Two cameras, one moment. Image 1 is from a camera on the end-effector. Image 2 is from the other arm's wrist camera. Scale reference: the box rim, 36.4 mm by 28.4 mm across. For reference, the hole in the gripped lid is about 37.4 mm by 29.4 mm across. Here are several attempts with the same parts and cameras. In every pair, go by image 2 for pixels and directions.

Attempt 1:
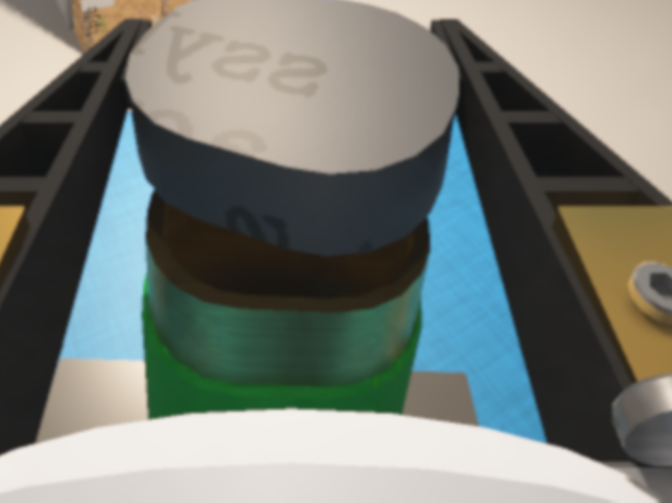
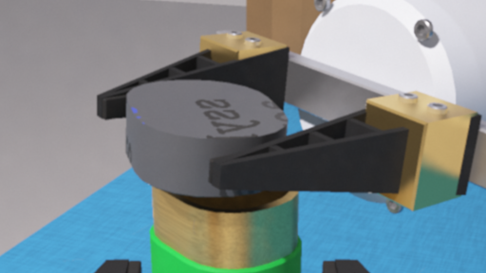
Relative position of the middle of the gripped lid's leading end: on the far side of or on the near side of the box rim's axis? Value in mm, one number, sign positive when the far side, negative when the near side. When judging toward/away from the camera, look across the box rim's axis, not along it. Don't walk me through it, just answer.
-4
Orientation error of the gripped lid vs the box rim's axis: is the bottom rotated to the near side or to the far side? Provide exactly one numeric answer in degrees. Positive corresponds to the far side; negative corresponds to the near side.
1
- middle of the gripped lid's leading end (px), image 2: [202, 160]

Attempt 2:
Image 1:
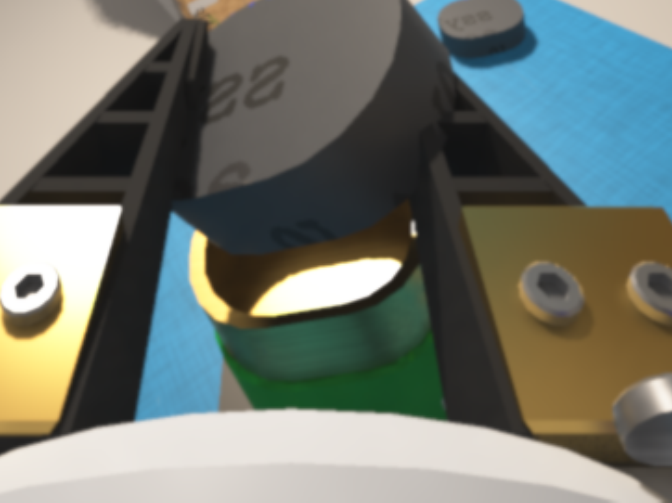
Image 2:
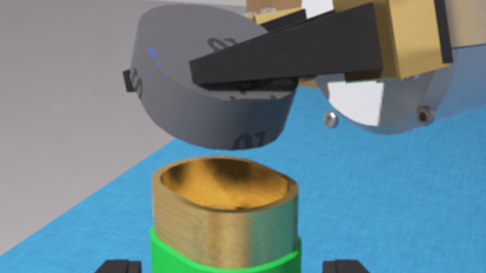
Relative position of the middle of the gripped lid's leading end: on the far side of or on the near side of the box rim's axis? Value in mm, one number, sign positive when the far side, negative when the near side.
6
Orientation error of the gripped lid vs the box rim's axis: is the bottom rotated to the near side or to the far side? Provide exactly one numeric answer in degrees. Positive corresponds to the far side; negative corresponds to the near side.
16
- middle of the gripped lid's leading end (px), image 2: [206, 97]

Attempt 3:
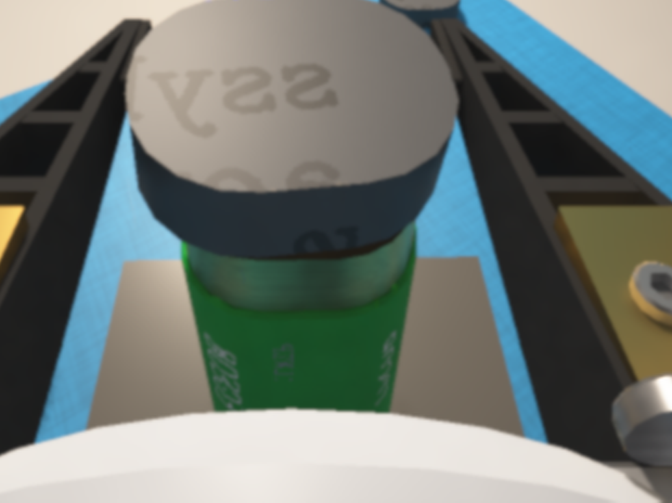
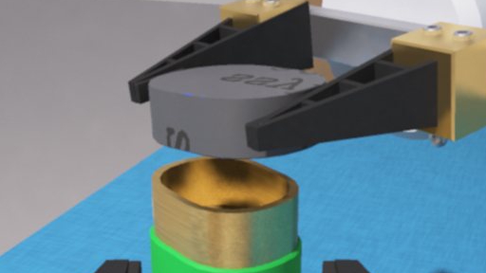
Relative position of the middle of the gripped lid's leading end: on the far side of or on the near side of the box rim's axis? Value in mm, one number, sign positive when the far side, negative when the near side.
1
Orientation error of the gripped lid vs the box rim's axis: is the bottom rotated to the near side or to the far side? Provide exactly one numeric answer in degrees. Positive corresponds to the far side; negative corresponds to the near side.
-4
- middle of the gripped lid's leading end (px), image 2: [238, 135]

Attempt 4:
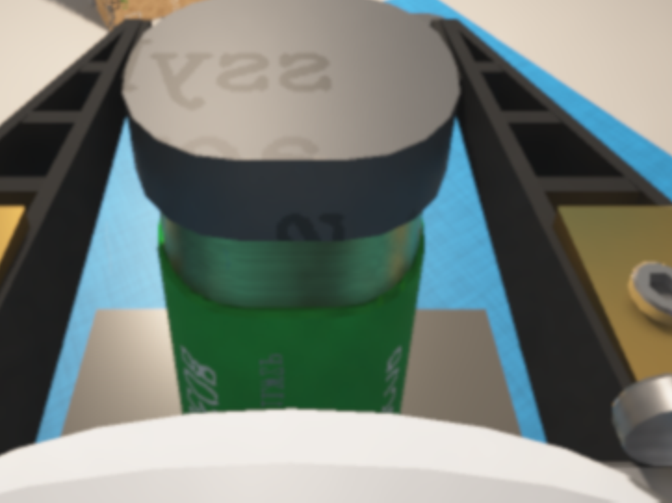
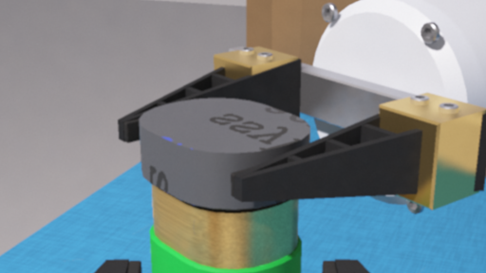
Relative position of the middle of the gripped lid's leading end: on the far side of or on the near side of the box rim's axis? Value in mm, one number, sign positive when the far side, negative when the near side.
0
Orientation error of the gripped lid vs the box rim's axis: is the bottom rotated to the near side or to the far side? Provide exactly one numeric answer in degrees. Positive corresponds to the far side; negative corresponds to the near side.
0
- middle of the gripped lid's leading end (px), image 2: [223, 175]
